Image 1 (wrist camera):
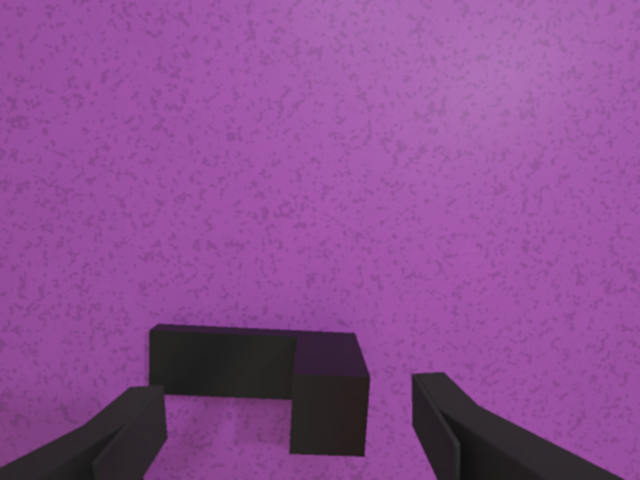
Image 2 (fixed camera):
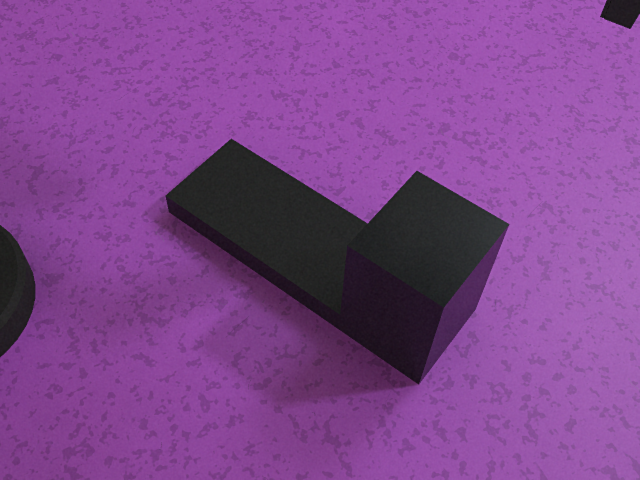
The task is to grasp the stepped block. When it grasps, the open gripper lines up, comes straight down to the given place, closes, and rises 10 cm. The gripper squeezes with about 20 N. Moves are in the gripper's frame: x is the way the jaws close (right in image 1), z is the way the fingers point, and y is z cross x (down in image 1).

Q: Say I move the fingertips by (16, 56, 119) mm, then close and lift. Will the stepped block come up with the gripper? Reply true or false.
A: true
